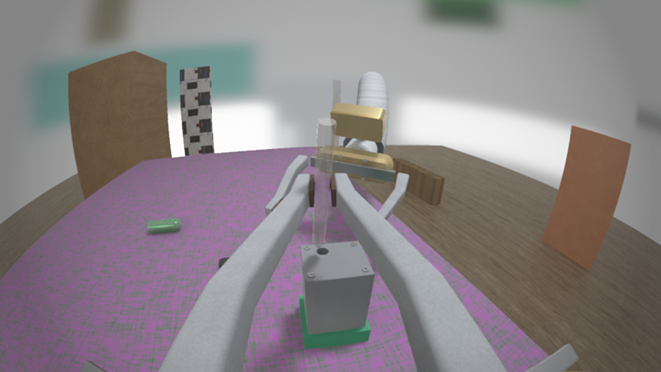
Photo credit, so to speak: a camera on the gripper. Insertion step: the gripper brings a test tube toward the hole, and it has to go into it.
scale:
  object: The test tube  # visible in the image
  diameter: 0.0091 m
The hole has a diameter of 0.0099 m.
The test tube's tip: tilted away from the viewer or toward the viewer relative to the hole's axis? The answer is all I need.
away
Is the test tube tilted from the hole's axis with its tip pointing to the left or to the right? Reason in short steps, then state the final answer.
Tip at [318, 247]
50 mm back along its center line: [321, 199]
If it were straight, that would be at [318, 185]
The difference has a component of 3.3 px to the right
At about 1.56 px/mm, that's 3.3 / 1.56 = 2.1 mm
Its rear end leans asin(2.1 / 50) = 2° that way, so its tip points to the left
Answer: left
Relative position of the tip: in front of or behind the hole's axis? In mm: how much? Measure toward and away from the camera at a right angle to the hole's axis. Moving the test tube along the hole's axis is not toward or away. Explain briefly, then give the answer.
Tip at [318, 247], hole at [322, 251]
Gap along the axis ≈ 7.3 mm
Pushed straight in, it lands at [318, 254]
Its miss has a component of 3.5 px toward the viewer
Scale that way ≈ 0.75 px/mm
Offset = 3.5 / 0.75 = 4.7 mm
Answer: in front, 4.7 mm
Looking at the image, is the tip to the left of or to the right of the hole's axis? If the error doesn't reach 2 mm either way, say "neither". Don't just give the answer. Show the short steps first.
Tip at [318, 247], hole at [322, 251]
Gap along the axis ≈ 7.3 mm
Pushed straight in, it lands at [318, 254]
Its miss has a component of 4.3 px to the left
Scale that way ≈ 1.27 px/mm
Offset = 4.3 / 1.27 = 3.4 mm
Answer: left
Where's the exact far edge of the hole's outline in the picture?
[322, 247]
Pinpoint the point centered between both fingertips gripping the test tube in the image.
[322, 181]
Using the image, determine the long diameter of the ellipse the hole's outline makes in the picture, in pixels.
12 px
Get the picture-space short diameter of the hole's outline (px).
7 px
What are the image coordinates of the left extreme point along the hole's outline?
[316, 251]
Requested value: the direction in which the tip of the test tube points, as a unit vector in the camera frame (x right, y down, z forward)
[-0.08, 0.76, 0.64]
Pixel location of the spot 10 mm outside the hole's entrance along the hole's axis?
[322, 241]
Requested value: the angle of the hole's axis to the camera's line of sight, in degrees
54°
